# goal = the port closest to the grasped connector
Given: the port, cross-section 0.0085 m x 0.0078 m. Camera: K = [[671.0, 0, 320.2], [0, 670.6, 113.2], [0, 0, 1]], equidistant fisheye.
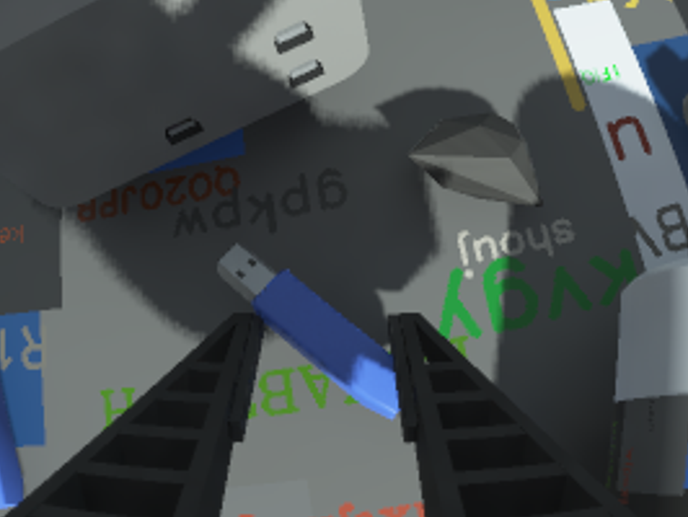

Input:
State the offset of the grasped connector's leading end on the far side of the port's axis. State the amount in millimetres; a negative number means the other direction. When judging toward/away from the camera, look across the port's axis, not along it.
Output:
6.2
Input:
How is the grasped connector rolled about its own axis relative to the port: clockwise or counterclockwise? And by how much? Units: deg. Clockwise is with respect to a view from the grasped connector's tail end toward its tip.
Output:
Unclear from this view: somewhere between 16 degrees clockwise and 17 degrees counterclockwise. I'd look again from closer, or from another side.
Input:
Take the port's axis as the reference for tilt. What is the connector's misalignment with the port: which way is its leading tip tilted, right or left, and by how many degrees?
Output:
Left, 25 degrees
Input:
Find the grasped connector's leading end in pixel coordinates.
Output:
[229, 257]
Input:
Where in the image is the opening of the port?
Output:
[182, 130]
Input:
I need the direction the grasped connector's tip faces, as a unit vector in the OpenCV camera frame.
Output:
[-0.75, -0.54, 0.38]
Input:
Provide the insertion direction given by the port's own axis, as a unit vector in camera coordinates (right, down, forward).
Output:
[-0.40, -0.78, 0.48]
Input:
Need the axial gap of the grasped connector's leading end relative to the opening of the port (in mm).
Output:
30.3 mm
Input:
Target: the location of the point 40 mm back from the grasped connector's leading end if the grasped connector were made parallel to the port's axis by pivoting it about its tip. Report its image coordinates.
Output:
[303, 429]
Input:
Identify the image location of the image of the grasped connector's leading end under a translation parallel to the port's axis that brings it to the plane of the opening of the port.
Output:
[185, 144]
